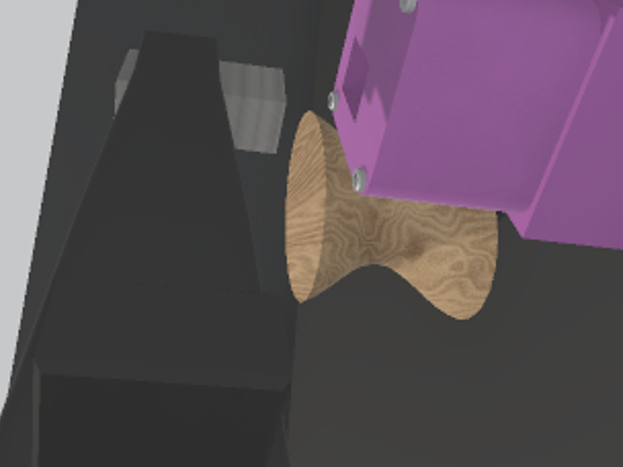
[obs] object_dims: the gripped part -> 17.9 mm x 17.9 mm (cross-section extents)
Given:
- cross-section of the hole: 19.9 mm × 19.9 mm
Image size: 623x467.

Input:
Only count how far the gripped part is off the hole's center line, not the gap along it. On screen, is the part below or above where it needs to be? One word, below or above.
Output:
below

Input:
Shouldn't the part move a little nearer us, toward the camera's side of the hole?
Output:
No

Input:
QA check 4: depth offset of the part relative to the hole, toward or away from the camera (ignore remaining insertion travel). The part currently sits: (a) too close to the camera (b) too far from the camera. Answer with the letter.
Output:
a

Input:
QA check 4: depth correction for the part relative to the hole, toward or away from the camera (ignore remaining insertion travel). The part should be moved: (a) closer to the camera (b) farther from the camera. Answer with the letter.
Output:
b
